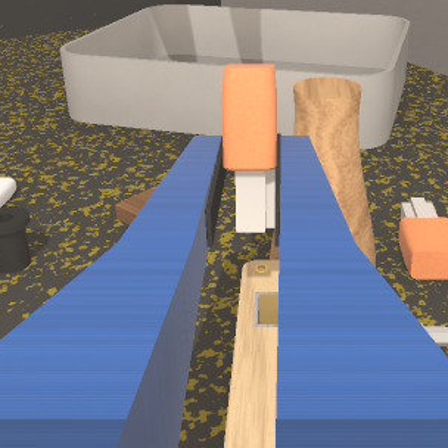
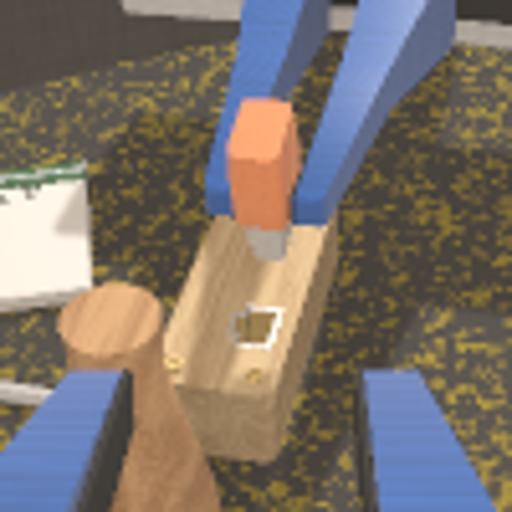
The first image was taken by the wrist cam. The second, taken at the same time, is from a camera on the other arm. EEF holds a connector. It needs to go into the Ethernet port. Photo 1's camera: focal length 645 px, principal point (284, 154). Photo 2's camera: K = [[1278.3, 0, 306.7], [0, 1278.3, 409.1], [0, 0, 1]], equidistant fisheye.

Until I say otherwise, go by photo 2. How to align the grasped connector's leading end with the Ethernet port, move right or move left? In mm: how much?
5.0 mm left

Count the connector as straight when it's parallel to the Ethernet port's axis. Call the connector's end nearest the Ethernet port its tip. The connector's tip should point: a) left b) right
a

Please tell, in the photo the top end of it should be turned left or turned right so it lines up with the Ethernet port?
right

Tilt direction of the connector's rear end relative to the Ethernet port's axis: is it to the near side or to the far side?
near side

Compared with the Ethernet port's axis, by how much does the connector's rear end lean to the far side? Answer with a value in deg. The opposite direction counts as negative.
-13
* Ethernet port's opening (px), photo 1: (272, 308)
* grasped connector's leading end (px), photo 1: (252, 225)
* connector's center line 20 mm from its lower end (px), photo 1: (251, 141)
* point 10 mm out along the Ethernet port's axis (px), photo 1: (272, 276)
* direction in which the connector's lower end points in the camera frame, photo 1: [0.00, 0.98, 0.19]
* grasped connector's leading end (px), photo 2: (275, 240)
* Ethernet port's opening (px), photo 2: (257, 327)
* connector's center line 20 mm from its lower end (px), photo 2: (267, 183)
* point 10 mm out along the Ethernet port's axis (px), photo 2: (256, 296)
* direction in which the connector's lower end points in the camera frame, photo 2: [0.06, 0.50, 0.86]
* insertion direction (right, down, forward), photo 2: [0.02, 0.68, 0.73]
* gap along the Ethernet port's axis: 25.7 mm
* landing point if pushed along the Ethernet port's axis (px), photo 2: (278, 323)
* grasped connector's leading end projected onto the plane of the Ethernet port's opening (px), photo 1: (254, 314)

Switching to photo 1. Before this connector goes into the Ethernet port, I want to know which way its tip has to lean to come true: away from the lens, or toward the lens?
Away from the lens

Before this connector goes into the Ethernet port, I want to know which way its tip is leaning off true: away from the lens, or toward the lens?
Toward the lens
